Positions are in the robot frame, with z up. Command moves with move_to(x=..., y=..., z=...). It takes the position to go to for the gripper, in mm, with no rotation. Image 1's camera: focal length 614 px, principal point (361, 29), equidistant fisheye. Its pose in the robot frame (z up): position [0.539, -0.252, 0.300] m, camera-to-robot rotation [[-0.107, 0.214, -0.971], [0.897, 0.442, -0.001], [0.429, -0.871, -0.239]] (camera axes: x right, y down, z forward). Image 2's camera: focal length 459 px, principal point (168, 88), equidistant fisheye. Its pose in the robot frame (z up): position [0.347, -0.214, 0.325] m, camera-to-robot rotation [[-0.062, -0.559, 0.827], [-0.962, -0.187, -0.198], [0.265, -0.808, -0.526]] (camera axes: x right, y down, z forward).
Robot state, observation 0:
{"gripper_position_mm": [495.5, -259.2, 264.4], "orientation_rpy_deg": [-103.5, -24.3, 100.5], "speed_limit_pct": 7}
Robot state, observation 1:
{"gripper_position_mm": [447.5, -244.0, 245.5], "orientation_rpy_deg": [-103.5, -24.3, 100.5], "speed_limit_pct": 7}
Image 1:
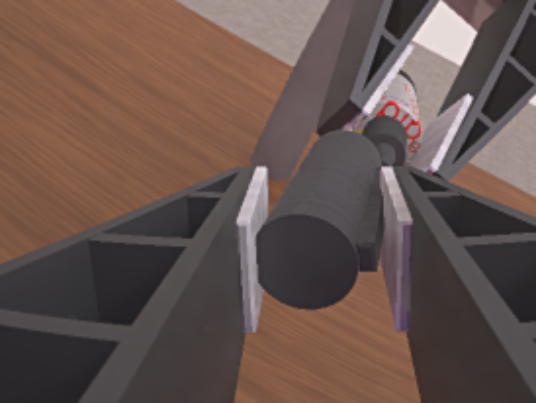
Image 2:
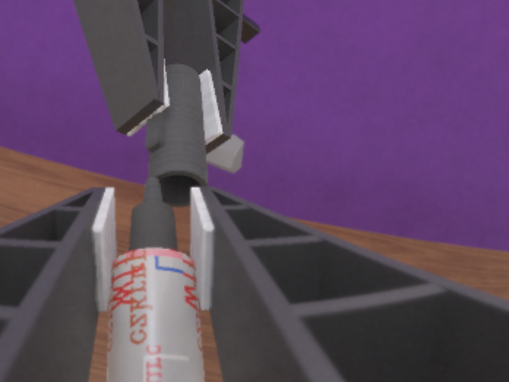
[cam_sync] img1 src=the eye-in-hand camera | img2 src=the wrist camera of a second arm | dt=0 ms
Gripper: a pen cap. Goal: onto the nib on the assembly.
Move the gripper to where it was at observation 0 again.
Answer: move_to(x=495.5, y=-259.2, z=264.4)
